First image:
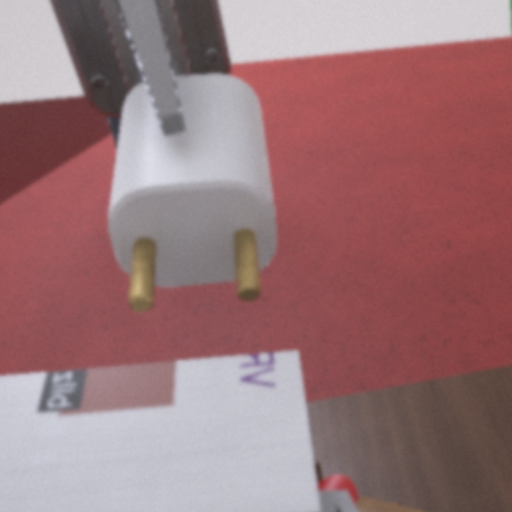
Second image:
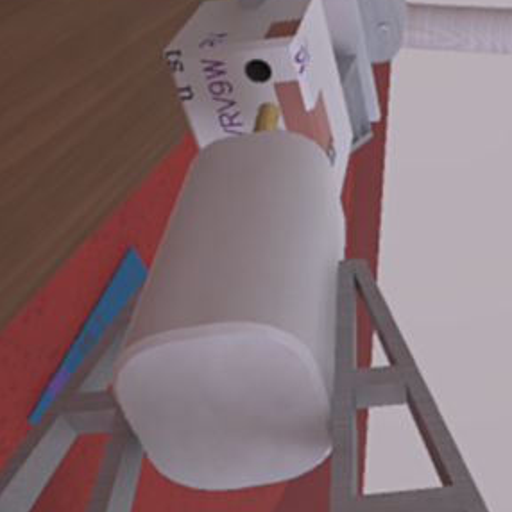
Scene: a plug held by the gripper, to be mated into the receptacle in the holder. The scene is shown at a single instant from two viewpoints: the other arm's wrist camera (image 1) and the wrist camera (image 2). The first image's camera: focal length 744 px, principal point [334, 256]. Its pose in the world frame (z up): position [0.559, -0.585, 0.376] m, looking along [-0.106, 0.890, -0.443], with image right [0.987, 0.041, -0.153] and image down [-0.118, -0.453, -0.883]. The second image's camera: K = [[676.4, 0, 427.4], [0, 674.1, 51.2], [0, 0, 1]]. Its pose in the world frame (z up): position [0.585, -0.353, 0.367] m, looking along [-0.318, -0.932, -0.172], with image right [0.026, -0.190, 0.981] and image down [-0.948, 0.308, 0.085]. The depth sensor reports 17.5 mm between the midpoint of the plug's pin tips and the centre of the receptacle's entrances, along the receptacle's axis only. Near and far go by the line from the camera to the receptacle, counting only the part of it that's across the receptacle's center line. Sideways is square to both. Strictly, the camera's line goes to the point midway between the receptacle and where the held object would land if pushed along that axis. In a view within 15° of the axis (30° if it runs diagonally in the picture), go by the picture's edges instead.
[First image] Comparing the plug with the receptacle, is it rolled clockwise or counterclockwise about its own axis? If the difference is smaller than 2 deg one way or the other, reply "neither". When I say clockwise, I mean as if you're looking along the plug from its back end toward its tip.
neither

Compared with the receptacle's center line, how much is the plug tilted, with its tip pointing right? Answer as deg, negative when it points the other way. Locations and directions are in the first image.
1

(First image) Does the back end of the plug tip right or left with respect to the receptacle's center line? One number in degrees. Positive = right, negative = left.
-1

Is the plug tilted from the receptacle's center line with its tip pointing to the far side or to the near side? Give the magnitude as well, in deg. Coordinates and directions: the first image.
Far side, 6 deg

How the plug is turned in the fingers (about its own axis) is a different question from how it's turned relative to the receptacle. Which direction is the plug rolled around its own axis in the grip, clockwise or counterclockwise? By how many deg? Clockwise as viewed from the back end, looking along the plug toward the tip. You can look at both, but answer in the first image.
Counterclockwise, 6 deg

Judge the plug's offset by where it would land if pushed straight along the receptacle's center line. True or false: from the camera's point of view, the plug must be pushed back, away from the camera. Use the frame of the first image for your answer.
True

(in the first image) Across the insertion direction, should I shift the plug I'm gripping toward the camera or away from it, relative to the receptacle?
I should shift it away from the camera.

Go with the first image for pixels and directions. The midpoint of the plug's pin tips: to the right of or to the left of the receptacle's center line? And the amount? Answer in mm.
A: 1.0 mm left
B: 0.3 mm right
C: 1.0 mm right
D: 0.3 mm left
A

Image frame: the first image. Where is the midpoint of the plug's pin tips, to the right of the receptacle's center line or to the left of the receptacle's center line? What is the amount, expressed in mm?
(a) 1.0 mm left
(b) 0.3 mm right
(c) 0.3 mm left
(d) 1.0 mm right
a
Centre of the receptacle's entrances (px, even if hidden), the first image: [199, 397]
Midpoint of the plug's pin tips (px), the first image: [195, 300]
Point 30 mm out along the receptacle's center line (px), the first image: [201, 286]
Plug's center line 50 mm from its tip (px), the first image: [194, 146]
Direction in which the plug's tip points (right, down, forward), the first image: [0.14, 0.65, -0.74]
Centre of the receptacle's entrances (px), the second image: [268, 106]
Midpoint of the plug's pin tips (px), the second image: [280, 148]
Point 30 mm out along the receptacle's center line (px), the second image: [232, 188]
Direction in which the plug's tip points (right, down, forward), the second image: [-0.08, -0.45, 0.89]
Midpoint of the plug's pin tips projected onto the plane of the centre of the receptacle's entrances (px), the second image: [296, 104]
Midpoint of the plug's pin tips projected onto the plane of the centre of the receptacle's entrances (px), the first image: [193, 369]

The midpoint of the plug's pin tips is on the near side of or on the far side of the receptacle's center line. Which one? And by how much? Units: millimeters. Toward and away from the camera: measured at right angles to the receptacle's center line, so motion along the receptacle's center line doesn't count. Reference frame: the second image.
Near side, 3.3 mm

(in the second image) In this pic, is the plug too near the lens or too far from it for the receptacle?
Too near
